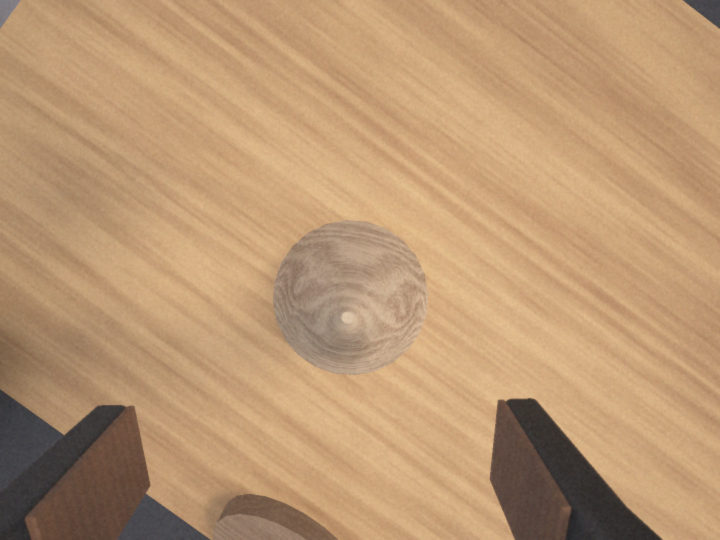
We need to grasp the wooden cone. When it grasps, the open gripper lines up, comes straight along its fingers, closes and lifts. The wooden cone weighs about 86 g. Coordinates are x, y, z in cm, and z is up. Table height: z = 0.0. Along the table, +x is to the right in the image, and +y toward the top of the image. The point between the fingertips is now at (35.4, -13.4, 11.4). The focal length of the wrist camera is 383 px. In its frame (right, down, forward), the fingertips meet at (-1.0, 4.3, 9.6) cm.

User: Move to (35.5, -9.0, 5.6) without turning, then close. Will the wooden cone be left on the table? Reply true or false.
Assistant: true

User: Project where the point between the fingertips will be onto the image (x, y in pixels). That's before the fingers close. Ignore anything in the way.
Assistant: (337, 264)
